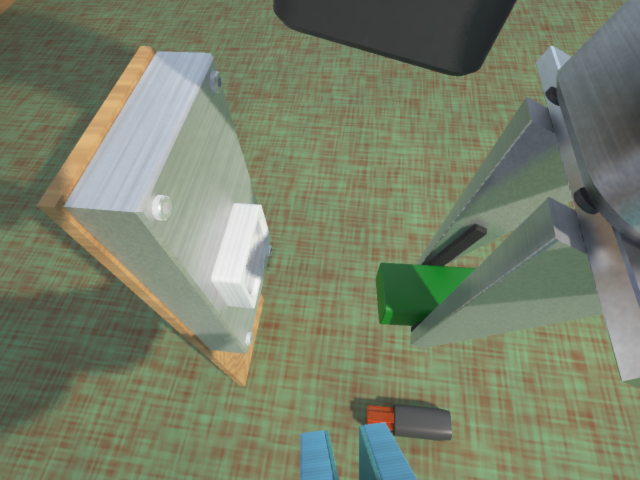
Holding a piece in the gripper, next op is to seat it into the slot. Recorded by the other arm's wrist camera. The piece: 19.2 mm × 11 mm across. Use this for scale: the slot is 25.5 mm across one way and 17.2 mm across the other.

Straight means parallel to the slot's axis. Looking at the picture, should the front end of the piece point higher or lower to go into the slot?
higher
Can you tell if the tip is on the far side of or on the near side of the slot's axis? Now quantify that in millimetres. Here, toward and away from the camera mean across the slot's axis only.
near side, 3.9 mm
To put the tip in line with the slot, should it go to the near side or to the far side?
far side
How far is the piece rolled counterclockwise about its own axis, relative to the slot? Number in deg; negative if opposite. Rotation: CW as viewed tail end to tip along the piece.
-7
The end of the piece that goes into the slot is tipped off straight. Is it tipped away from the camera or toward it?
toward
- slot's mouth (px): (257, 257)
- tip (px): (379, 292)
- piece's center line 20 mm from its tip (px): (438, 295)
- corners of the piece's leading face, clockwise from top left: (380, 262), (384, 309), (379, 324), (375, 278)
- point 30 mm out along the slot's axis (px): (339, 264)
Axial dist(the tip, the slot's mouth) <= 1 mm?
no
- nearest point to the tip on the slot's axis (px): (381, 268)
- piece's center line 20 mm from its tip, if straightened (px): (440, 298)
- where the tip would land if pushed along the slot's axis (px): (251, 280)
